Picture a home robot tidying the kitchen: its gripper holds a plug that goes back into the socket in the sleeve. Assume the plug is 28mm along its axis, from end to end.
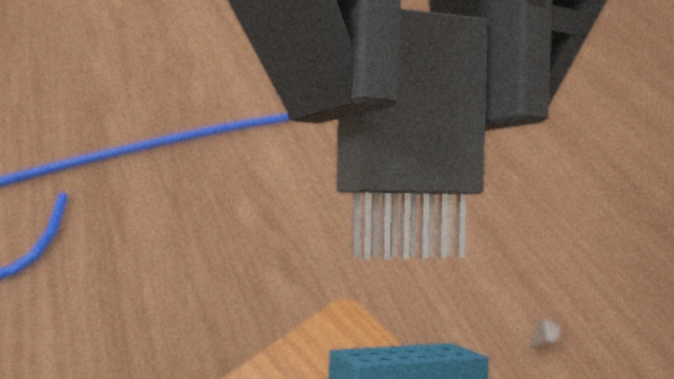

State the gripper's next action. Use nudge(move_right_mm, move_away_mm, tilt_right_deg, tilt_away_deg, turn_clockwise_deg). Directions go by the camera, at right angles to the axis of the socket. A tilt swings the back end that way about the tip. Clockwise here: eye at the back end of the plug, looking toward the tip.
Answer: nudge(0.2, 0.1, 0, 0, 0)
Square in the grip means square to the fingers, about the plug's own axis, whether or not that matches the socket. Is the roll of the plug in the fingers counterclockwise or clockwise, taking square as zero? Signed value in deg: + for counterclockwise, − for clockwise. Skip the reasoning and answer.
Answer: -9
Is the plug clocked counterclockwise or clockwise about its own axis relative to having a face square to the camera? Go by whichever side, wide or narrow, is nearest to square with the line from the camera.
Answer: counterclockwise
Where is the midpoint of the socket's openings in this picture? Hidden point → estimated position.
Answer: [407, 353]
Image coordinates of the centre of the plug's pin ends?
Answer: [407, 257]
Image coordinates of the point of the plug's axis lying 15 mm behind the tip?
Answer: [410, 132]
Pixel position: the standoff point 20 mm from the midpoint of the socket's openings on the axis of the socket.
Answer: [411, 188]
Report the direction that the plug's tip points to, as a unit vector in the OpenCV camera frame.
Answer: [-0.01, 1.00, 0.03]
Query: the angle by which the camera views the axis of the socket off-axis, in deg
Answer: 76
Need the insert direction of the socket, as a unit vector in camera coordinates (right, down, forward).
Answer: [-0.01, 1.00, 0.03]
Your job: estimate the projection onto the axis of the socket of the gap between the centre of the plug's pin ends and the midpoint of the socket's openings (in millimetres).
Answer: 11.7
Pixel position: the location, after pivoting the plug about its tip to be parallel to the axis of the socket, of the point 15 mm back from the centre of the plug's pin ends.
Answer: [410, 132]
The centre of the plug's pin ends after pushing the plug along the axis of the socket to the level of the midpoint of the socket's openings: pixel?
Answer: [405, 353]
